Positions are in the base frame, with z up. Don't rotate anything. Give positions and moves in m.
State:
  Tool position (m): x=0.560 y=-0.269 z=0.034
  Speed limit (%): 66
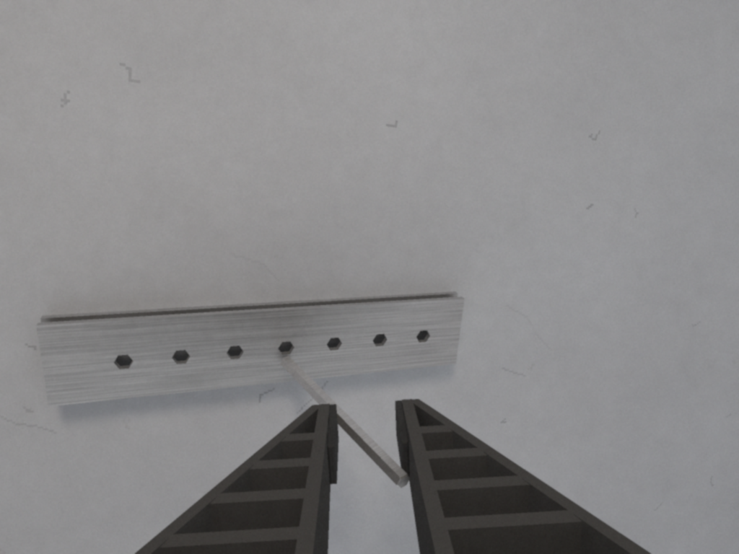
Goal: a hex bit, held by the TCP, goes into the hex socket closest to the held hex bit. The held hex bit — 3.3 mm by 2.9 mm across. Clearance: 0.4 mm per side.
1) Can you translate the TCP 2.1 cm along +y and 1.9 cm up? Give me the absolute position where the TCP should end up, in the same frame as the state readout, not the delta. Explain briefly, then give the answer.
Now at x=0.560 y=-0.269 z=0.034
Move by x=0.000 y=0.021 z=0.019
x: 0.560 + 0.000 = 0.560
y: -0.269 + 0.021 = -0.248
z: 0.034 + 0.019 = 0.053
Answer: x=0.560 y=-0.248 z=0.053
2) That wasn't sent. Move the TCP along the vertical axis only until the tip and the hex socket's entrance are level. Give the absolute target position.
x=0.560 y=-0.269 z=0.032
